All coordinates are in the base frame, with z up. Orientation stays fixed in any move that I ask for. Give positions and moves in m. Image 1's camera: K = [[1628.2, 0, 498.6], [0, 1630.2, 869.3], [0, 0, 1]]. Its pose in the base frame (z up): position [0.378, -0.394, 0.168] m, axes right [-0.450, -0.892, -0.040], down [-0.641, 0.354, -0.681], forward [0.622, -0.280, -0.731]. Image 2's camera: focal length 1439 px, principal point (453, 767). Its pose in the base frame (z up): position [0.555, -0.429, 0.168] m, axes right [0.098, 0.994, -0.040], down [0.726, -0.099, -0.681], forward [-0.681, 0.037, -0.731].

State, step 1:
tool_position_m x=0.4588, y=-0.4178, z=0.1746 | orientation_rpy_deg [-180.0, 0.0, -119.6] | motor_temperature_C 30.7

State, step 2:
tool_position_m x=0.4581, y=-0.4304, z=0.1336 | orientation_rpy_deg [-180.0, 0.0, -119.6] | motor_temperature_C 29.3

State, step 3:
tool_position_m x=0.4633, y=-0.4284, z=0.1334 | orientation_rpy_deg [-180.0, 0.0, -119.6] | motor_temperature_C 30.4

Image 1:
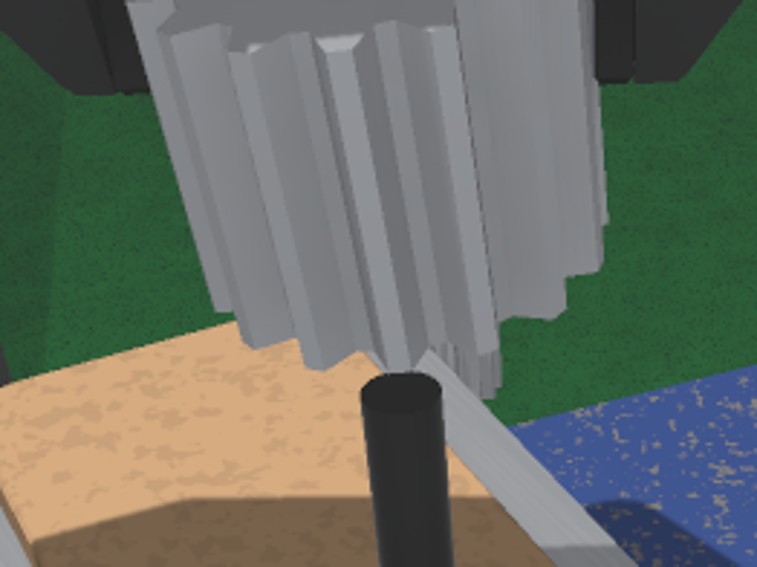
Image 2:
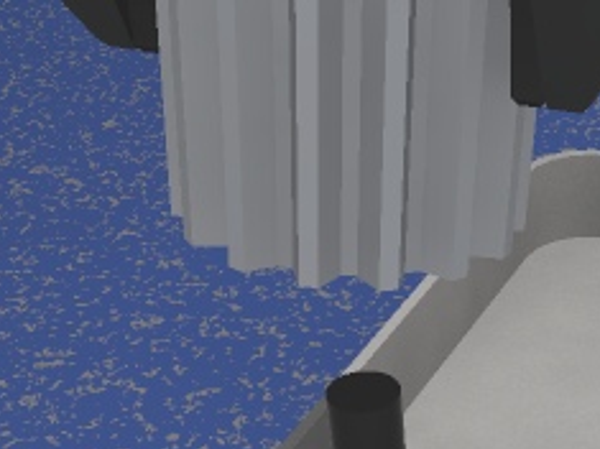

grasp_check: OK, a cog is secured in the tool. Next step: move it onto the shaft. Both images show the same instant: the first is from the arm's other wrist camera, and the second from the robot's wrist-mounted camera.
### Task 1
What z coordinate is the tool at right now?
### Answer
0.1334

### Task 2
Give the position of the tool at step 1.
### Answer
x=0.4588, y=-0.4178, z=0.1746

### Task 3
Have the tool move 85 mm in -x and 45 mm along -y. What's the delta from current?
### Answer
x=-0.0850, y=-0.0450, z=0.0000

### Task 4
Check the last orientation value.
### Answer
[-180.0, 0.0, -119.6]

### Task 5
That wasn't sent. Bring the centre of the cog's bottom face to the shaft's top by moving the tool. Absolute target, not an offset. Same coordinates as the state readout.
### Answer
x=0.4672, y=-0.4287, z=0.1221
